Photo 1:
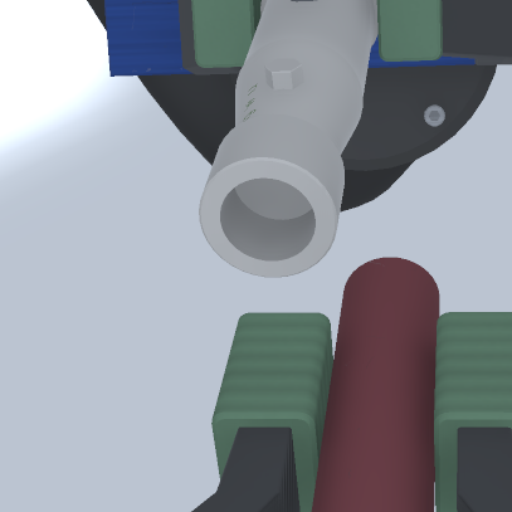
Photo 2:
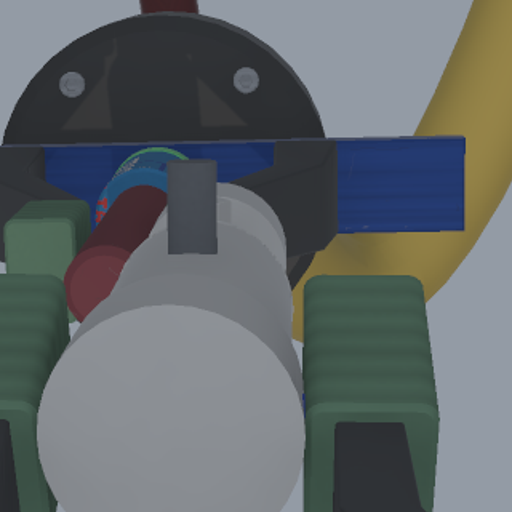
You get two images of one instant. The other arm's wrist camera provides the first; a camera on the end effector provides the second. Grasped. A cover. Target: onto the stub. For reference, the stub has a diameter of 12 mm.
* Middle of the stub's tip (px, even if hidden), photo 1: (391, 293)
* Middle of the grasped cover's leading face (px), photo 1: (267, 220)
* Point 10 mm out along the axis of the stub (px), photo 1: (395, 251)
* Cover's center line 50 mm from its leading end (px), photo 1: (308, 62)
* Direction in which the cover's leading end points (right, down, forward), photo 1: [-0.04, 0.57, -0.82]
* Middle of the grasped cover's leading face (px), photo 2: (218, 249)
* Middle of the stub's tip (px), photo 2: (105, 290)
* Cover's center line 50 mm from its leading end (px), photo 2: (195, 338)
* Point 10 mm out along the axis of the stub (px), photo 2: (96, 306)
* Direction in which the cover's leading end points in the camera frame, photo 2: [0.05, -0.19, 0.98]
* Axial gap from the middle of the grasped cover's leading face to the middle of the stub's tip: 7 mm
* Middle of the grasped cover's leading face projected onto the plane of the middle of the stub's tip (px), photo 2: (220, 240)
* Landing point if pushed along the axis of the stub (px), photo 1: (260, 248)
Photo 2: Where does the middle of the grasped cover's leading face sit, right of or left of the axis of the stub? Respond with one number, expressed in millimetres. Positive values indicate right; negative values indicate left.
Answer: 16
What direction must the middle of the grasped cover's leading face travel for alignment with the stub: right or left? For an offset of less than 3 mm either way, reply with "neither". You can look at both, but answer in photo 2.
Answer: Left
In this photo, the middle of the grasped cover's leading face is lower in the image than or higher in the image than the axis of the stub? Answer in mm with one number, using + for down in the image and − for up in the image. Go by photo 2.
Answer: -7
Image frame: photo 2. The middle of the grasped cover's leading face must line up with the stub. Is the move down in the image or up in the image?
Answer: Down
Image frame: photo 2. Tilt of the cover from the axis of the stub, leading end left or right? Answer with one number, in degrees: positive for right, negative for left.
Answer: 0
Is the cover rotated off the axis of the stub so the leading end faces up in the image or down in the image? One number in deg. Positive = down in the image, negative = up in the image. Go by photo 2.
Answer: 1
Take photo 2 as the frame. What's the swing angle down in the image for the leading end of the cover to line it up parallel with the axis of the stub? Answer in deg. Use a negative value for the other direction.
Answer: -1
